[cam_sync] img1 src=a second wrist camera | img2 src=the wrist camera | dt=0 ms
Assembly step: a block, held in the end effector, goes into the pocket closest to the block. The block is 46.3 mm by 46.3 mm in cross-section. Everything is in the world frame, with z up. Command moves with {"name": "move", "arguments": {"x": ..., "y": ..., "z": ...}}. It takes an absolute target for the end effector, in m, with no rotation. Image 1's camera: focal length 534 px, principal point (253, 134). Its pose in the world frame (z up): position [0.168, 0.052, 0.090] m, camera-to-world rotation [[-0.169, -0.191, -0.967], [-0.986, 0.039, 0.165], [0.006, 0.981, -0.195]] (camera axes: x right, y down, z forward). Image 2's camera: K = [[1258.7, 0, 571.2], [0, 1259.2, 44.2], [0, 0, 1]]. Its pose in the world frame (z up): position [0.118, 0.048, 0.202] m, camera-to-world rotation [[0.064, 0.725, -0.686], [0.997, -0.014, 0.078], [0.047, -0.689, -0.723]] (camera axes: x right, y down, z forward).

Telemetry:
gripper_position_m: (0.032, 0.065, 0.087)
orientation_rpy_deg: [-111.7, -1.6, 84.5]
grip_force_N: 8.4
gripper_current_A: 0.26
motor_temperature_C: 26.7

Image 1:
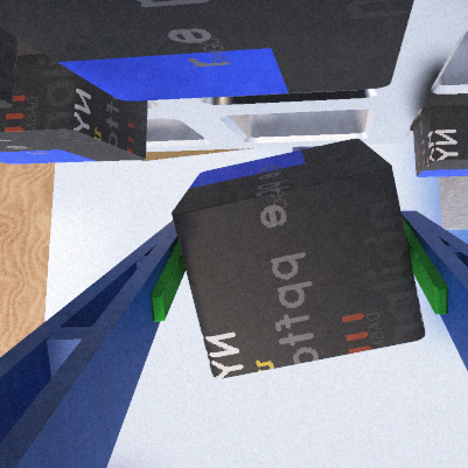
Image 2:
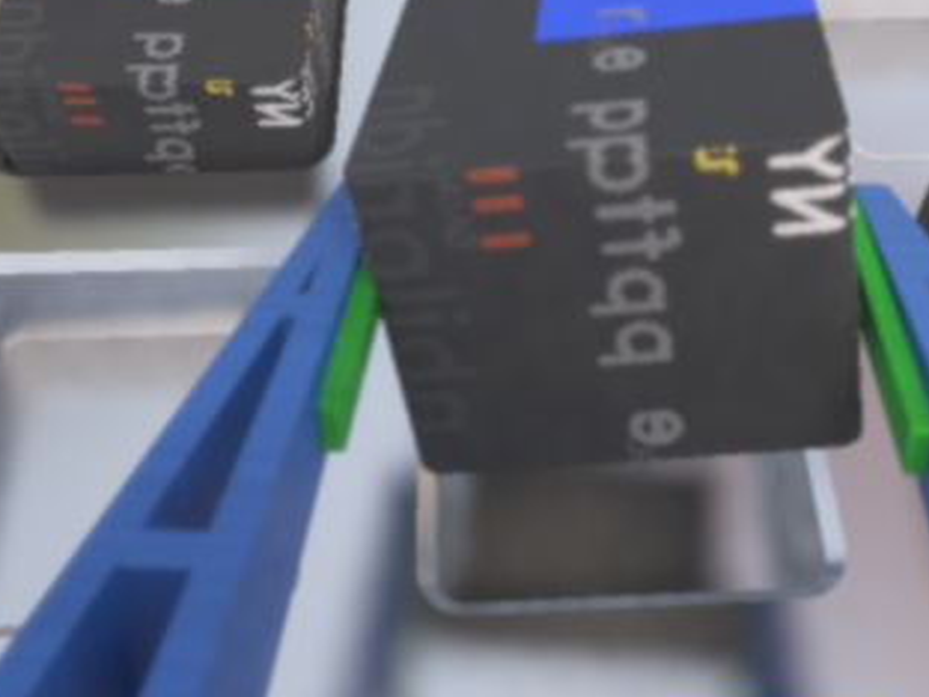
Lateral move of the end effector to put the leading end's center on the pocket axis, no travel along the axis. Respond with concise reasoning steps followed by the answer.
Now at (0.032, 0.065, 0.087)
Move by (-0.001, 0.000, 0.000)
x: 0.032 - 0.001 = 0.031
y: 0.065 + 0.000 = 0.065
z: 0.087 + 0.000 = 0.087
So: {"name": "move", "arguments": {"x": 0.031, "y": 0.065, "z": 0.087}}
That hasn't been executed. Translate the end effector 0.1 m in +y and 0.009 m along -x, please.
{"name": "move", "arguments": {"x": 0.023, "y": 0.165, "z": 0.087}}
